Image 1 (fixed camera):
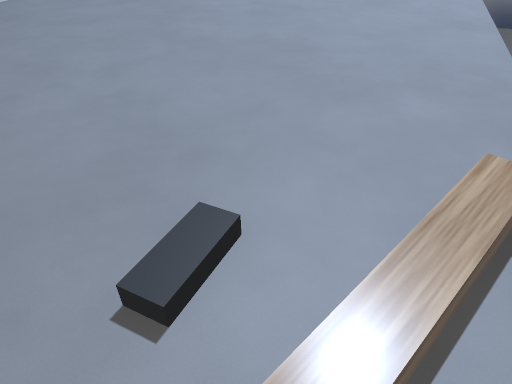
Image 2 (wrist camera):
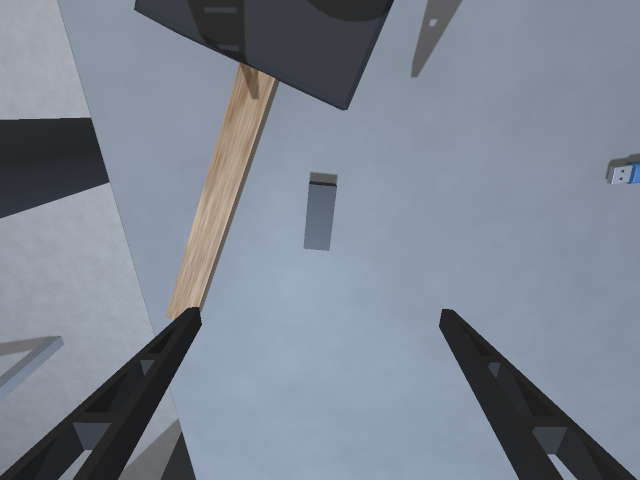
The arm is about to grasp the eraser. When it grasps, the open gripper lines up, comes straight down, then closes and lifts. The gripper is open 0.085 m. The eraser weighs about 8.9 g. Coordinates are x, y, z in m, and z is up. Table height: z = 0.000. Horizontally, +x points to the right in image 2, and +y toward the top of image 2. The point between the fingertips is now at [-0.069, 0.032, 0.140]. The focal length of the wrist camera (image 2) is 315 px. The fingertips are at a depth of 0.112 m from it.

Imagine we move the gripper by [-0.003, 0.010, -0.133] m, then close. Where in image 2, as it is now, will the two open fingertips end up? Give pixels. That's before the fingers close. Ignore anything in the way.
[259, 196] and [375, 197]

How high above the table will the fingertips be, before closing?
0.007 m

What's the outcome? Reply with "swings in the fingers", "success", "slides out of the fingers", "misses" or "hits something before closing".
success

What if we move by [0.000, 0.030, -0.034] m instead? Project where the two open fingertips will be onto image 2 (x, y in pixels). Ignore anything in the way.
[219, 208] and [422, 209]

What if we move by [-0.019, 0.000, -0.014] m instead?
[165, 294] and [380, 296]

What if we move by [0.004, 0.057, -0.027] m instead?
[217, 143] and [448, 144]

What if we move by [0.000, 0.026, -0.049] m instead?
[230, 207] and [411, 208]

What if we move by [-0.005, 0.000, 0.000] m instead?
[185, 316] and [425, 317]

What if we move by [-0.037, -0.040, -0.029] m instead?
[158, 349] and [332, 350]

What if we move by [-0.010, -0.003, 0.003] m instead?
[170, 330] and [414, 332]

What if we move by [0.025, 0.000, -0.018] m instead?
[276, 290] and [485, 291]
